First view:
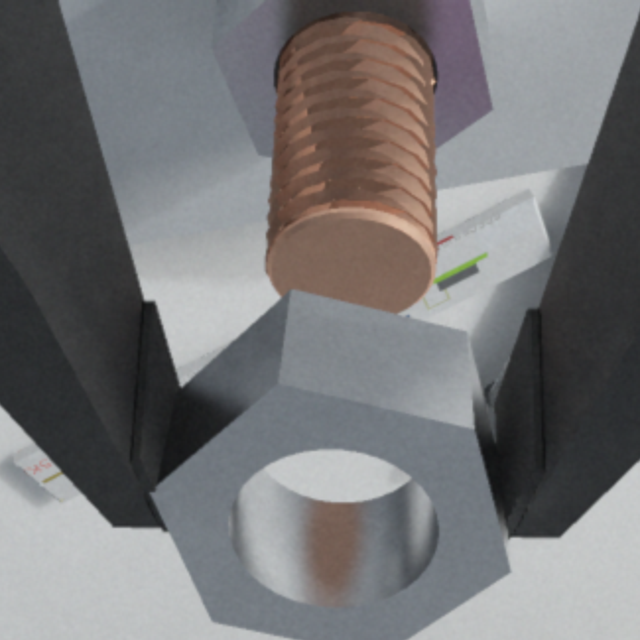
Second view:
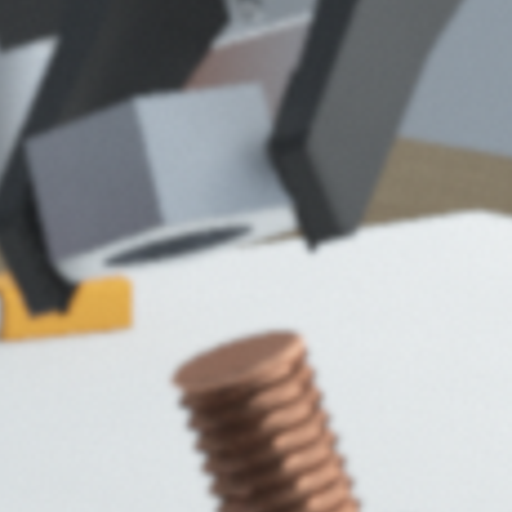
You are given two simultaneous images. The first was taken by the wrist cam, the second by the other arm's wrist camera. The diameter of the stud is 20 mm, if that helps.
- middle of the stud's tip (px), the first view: x=351, y=273
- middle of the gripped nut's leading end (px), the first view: x=340, y=429
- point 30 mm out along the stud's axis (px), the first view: x=346, y=504
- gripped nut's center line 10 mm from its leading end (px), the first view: x=336, y=487
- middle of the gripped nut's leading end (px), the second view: x=178, y=246
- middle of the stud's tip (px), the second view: x=235, y=354
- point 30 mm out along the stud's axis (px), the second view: x=164, y=147
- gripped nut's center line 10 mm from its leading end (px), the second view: x=160, y=174
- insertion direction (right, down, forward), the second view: [0.33, 0.94, 0.06]
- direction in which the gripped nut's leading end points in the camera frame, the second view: [0.21, 0.94, -0.27]
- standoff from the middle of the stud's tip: 18 mm
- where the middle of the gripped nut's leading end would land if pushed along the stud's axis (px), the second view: x=220, y=368
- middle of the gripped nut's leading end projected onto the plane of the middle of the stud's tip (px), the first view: x=343, y=304
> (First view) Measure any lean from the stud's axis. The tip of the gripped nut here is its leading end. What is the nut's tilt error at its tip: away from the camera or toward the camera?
The tip is off by 20.0° away from the camera.
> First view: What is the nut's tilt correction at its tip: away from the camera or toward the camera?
The tip needs 20.0° toward the camera.
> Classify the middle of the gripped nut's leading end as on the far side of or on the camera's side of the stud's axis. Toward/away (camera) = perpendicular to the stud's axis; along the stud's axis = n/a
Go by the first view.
far side
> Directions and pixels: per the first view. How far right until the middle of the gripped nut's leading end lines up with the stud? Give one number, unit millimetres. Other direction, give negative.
1
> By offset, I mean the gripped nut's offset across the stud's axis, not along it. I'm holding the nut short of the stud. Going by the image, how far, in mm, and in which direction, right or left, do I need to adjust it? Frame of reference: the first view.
1 mm, right
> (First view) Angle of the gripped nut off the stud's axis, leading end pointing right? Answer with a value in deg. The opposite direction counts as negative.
1.3
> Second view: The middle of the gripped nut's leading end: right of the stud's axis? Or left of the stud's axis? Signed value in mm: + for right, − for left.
-3
